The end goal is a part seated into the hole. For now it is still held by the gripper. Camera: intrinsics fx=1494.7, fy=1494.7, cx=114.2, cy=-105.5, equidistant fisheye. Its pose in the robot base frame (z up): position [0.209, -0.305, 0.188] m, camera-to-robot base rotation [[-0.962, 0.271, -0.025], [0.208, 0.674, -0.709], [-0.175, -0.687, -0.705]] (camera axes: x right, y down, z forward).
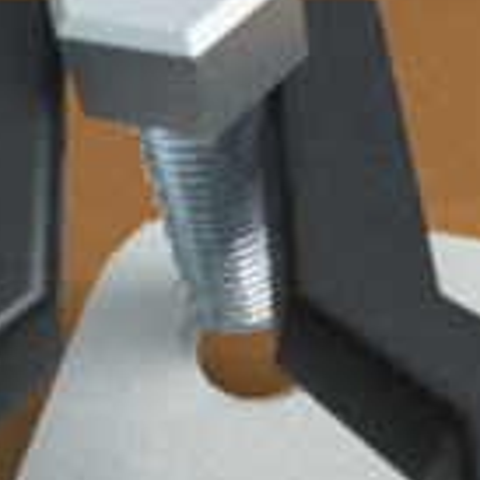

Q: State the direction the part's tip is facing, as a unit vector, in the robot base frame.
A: [0.00, 0.00, -1.00]

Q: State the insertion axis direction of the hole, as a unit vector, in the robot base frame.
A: [0.00, 0.00, -1.00]

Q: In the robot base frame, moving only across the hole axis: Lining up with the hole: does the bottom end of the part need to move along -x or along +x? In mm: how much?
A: 0 mm

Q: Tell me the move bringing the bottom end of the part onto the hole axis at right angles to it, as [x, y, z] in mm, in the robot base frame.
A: [-0.1, 3.2, 0.0]

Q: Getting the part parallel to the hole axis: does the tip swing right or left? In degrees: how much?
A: 0 deg

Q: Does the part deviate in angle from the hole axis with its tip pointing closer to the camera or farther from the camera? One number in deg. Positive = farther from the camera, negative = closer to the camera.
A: 0

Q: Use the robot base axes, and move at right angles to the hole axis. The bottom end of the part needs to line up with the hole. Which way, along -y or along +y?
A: +y

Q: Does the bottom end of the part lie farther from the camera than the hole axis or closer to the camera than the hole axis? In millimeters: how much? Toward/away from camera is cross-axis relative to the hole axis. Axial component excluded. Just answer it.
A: Farther, 3 mm

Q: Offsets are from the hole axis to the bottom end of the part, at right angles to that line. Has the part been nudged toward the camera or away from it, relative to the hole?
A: Away from it

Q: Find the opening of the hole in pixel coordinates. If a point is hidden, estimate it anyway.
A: (254, 338)

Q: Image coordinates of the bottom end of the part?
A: (239, 286)

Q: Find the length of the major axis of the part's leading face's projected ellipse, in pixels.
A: 109 px

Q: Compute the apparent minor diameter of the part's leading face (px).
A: 93 px

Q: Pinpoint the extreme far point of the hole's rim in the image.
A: (242, 286)

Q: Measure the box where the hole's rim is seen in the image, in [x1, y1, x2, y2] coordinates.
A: [193, 285, 315, 393]

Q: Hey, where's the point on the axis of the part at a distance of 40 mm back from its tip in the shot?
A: (186, 58)

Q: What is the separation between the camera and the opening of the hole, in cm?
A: 16.3 cm

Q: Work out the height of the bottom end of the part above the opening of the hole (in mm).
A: 6 mm

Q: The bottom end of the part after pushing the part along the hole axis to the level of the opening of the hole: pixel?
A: (245, 314)
